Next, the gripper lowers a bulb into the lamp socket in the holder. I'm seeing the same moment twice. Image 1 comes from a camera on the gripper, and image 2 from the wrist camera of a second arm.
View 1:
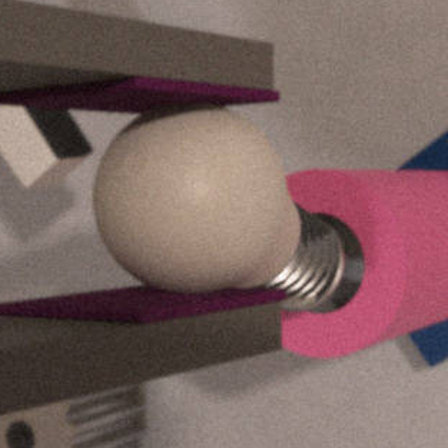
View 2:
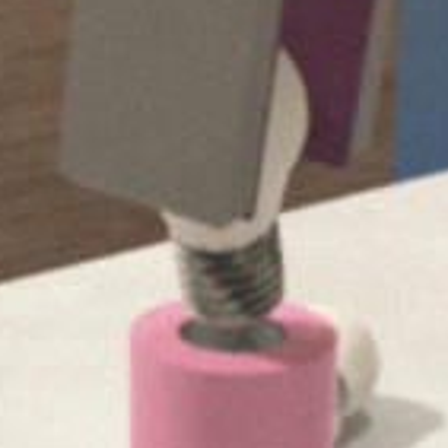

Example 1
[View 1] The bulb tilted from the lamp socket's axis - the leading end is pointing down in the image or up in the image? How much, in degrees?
21 degrees down
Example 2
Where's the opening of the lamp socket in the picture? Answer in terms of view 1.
[317, 263]
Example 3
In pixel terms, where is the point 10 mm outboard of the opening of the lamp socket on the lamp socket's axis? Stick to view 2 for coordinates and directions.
[235, 248]
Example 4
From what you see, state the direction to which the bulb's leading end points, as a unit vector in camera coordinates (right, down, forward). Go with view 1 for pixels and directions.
[0.50, 0.38, 0.78]
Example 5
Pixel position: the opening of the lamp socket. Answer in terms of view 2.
[233, 332]
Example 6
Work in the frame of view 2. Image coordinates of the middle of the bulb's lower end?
[234, 295]
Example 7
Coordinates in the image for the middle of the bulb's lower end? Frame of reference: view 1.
[302, 266]
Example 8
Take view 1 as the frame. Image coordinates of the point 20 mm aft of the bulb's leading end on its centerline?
[215, 213]
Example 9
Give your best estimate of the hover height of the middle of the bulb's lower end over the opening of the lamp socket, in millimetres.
4
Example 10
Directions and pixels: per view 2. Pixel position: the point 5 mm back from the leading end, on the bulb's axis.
[229, 261]
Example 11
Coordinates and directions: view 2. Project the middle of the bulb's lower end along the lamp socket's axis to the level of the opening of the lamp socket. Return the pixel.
[233, 331]
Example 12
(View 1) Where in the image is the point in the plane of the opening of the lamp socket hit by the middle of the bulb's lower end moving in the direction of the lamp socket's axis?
[318, 263]
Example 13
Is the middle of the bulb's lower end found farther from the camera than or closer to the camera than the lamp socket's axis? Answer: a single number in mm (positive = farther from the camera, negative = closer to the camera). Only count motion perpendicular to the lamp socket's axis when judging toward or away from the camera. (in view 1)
0
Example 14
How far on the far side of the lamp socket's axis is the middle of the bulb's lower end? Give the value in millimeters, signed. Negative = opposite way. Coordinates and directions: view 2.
0
